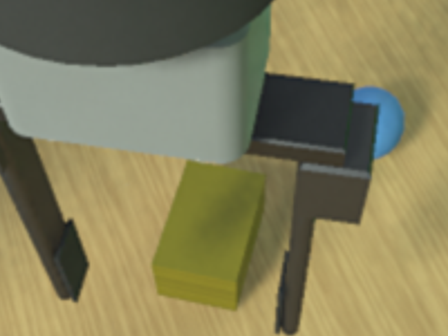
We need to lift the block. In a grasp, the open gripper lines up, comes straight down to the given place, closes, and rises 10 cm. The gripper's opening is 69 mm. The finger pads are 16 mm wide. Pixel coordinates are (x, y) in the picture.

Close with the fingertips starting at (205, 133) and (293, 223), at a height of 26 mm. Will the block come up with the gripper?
No.
